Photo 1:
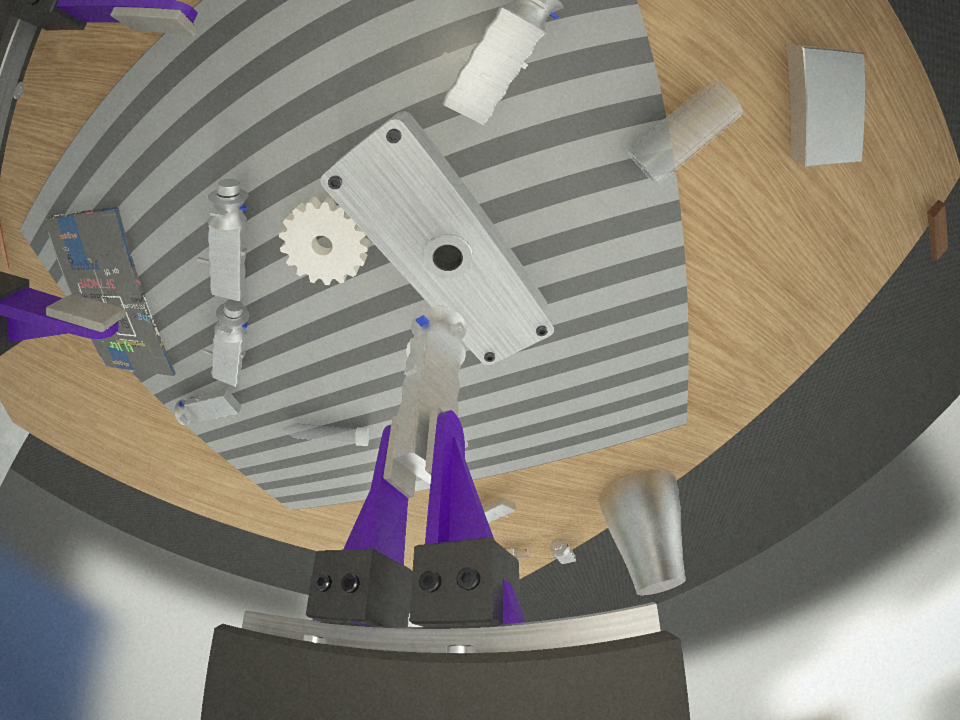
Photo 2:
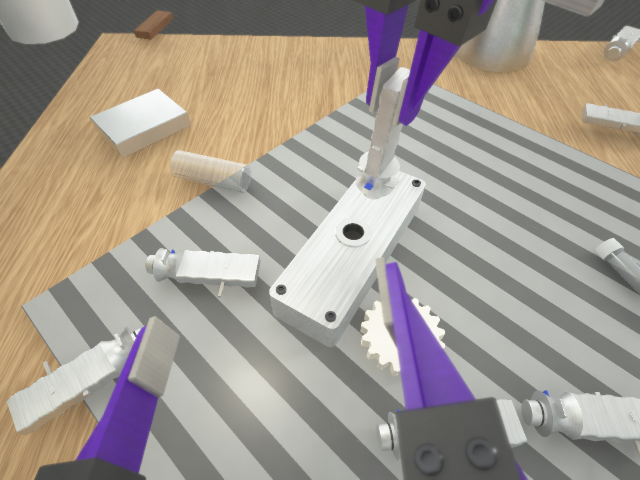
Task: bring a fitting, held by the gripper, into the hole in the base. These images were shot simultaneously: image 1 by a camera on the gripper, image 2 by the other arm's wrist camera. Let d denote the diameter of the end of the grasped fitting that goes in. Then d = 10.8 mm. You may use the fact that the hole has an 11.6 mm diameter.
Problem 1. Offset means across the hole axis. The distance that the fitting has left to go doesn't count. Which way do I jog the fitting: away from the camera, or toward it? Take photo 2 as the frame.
toward

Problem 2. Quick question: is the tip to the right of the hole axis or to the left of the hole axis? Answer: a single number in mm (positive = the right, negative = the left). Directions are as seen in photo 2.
7.3

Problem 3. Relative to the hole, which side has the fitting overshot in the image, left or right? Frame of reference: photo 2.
Right
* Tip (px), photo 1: (440, 316)
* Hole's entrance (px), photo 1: (447, 258)
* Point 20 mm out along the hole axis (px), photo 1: (445, 283)
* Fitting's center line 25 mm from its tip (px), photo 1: (434, 366)
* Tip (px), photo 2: (372, 192)
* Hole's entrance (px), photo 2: (353, 231)
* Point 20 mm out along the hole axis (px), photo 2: (356, 207)
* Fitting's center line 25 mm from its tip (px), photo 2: (381, 154)
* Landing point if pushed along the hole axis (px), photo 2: (366, 229)
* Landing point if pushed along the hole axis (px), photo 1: (443, 273)
